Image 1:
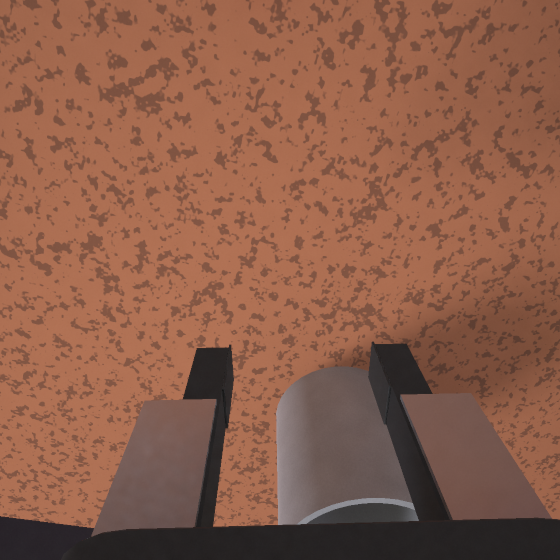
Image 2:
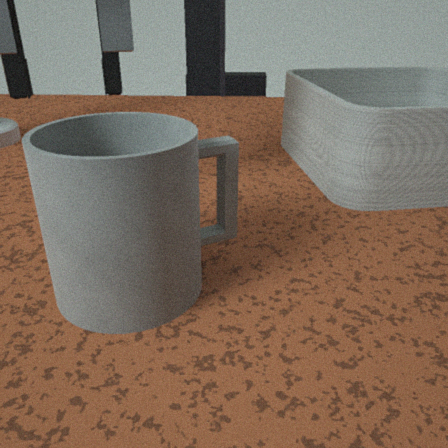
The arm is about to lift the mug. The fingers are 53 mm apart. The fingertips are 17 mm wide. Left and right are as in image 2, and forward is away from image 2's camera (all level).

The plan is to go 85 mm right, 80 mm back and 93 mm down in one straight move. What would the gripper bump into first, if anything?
The mug
